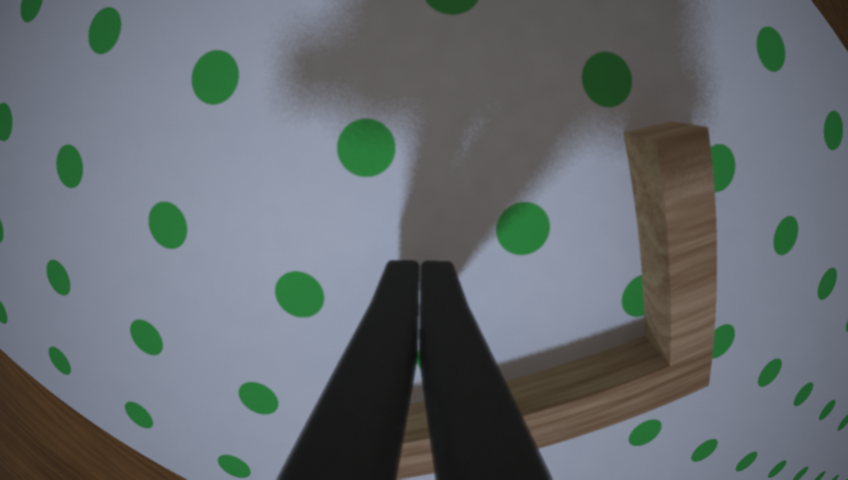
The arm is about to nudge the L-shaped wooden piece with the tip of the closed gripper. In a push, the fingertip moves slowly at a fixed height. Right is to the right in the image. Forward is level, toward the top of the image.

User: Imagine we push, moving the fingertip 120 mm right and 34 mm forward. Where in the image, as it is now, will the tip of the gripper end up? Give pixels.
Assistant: [788, 183]

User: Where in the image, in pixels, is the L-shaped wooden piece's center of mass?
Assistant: [588, 356]

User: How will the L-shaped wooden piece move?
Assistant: It slides, and turns clockwise by about 35° (seen from above).
